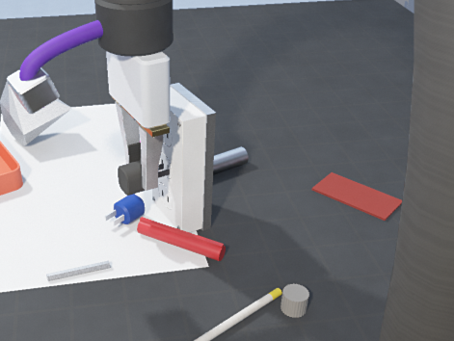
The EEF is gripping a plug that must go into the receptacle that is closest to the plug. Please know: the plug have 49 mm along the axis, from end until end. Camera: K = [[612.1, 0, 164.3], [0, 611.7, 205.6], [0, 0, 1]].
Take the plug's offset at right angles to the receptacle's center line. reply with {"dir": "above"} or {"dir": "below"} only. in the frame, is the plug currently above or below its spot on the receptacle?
{"dir": "below"}
